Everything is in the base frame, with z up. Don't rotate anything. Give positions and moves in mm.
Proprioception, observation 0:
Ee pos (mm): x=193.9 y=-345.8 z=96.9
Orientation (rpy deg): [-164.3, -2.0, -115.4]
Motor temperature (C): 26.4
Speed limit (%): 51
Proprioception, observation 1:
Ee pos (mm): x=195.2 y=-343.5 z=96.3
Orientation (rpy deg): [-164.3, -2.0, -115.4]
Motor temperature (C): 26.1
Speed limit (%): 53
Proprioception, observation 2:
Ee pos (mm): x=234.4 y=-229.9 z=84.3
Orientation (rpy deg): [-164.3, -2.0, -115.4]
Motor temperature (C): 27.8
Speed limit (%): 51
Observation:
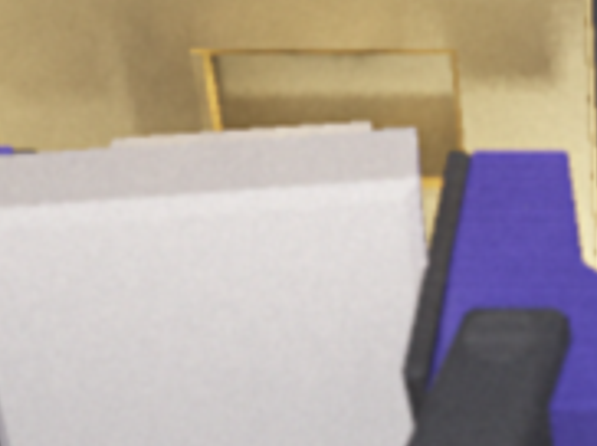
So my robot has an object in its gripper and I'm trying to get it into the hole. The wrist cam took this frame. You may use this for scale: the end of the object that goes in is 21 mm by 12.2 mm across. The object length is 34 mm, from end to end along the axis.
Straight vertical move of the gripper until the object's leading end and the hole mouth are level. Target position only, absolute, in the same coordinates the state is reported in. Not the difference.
x=234.4 y=-229.9 z=75.9

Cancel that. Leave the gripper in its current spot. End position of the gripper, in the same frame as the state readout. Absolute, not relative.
x=234.4 y=-229.9 z=84.3
